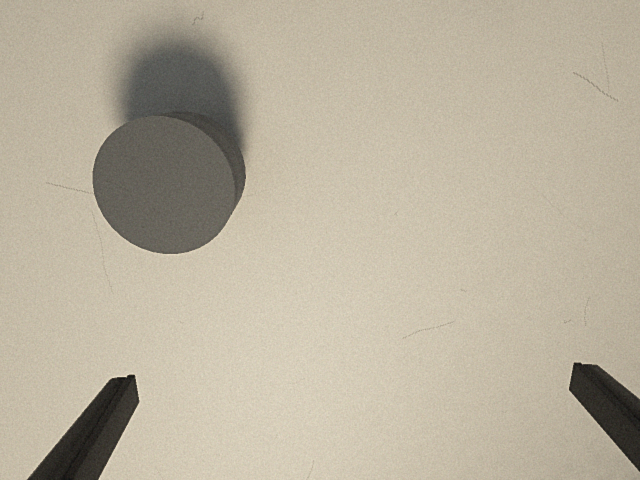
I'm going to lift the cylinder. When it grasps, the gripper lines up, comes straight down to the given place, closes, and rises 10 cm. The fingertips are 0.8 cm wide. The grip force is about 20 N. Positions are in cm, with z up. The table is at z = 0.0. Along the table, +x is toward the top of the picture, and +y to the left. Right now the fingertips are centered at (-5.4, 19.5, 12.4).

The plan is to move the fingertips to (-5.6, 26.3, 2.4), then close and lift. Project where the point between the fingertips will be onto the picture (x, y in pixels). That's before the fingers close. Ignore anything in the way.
(177, 249)

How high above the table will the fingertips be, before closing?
2.4 cm

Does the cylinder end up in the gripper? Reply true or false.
false
